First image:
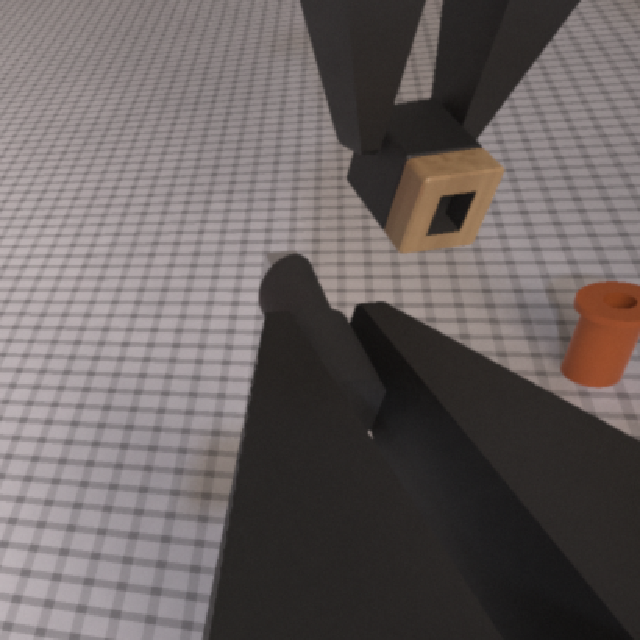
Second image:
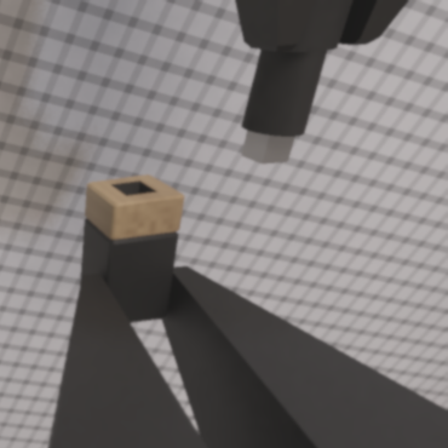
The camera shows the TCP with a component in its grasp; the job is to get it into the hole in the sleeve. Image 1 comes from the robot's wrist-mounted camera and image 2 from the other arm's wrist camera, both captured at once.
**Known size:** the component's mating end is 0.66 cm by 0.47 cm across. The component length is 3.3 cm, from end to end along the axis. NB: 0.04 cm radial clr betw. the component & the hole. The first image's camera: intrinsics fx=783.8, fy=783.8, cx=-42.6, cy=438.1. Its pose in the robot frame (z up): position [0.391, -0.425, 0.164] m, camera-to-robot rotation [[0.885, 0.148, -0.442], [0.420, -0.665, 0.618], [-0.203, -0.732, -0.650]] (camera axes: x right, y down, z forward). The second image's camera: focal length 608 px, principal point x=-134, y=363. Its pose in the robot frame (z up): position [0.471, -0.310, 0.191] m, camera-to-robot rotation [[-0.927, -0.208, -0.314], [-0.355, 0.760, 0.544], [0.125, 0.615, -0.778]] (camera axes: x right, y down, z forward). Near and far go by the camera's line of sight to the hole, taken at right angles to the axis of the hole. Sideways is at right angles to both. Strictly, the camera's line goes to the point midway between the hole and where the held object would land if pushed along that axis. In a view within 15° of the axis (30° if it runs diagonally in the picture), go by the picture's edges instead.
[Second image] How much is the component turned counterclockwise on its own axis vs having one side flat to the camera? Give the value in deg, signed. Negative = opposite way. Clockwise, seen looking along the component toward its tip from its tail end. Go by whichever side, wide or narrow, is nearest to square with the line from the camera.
34
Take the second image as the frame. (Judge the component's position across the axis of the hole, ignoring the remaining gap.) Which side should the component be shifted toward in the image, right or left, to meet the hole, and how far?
Left, 20.2 mm
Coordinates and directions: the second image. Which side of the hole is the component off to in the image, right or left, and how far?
Right, 20.2 mm
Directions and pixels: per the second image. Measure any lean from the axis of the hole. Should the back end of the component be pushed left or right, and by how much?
Left, 3°
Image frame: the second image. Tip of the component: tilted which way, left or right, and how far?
3° to the left
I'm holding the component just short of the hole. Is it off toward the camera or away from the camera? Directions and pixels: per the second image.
It's off away from the camera.
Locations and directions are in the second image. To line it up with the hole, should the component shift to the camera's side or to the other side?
the camera's side
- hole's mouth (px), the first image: x=450, y=213
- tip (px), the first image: x=276, y=267
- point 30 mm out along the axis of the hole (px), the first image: x=556, y=340
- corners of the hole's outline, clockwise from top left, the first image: x=440, y=195, x=477, y=190, x=460, y=231, x=425, y=236
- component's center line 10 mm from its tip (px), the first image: x=293, y=306
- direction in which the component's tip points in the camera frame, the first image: [0.00, -0.75, 0.66]
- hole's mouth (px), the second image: x=133, y=188
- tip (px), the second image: x=263, y=159
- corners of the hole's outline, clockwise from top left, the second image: x=110, y=184, x=140, y=180, x=158, y=191, x=126, y=196
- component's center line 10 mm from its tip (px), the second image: x=279, y=100
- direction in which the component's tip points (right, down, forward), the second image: [0.07, 0.85, 0.52]
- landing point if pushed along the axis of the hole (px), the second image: x=263, y=160
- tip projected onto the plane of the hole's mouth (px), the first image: x=276, y=266
